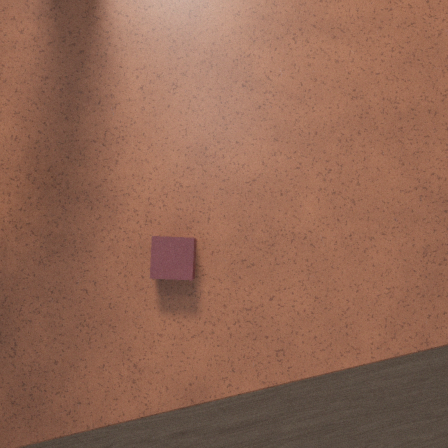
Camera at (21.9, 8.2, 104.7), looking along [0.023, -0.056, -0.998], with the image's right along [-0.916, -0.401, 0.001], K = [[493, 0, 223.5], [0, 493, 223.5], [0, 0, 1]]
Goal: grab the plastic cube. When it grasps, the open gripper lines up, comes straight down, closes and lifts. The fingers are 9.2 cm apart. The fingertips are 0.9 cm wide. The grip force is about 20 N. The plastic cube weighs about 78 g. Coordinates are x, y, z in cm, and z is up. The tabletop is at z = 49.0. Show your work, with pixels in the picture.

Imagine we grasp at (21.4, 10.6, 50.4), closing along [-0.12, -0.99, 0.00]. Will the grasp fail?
Open fingertips: (197, 312) and (239, 239)
Their height above the table: 1.4 cm
Way in: clear.
Between the pads: nothing. They close 1.7 cm to the side of it.
Answer: Yes
